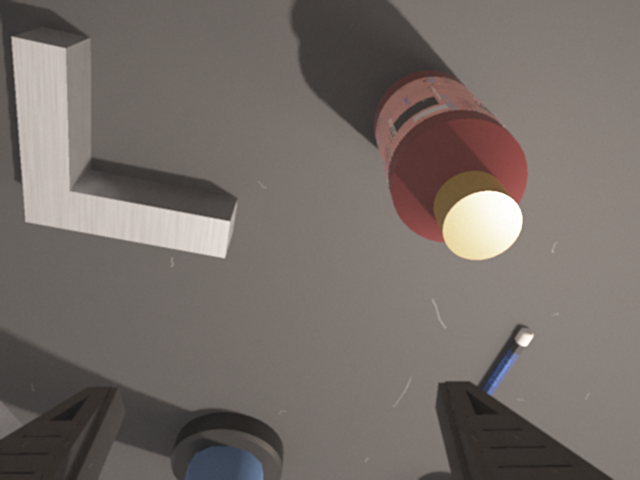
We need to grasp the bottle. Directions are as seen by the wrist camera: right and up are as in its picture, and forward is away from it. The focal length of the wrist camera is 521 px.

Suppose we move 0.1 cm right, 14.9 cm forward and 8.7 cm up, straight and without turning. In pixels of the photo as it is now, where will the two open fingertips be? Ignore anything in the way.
(242, 122) and (367, 119)

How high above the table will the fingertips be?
4.4 cm

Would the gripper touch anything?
Yes.

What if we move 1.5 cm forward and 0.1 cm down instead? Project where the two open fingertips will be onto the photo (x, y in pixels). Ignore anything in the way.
(148, 382) and (421, 378)

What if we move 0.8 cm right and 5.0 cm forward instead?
(215, 346) and (423, 342)
